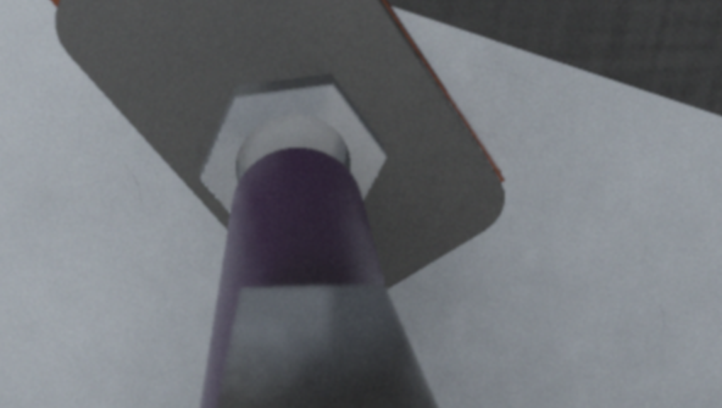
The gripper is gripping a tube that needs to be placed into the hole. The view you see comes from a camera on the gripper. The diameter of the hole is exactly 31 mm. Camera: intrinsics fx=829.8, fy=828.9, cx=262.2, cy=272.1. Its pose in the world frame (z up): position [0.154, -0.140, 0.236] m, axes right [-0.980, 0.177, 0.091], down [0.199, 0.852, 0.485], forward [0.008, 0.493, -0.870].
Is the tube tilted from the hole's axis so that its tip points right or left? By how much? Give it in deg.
right, 1°
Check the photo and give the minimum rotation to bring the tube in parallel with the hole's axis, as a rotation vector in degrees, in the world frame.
[-8, 0, 1]
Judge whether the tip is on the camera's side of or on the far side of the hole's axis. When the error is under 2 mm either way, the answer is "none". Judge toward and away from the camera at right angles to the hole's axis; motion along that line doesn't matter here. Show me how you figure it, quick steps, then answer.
Tip at (297, 210), hole at (293, 168)
Gap along the axis ≈ 33.1 mm
Pushed straight in, it lands at (291, 151)
Its miss has a component of 17.8 px towards the camera
Scale that way ≈ 3.44 px/mm
Offset = 17.8 / 3.44 = 5.2 mm
Answer: camera's side
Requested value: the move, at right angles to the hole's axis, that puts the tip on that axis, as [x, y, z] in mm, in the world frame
[0.3, 5.1, -0.3]
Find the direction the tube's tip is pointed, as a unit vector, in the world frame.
[-0.10, 0.09, -0.99]
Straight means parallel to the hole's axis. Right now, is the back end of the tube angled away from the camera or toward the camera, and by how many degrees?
Toward the camera, 8 degrees
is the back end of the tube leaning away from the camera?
no
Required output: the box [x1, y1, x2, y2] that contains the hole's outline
[235, 114, 351, 219]
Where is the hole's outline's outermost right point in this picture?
(351, 162)
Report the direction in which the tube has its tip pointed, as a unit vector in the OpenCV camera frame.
[0.02, -0.42, 0.91]
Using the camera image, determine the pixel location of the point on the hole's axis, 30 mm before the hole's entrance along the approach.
(298, 223)
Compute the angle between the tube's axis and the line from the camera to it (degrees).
21°
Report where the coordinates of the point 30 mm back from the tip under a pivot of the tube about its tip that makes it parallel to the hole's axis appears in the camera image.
(304, 282)
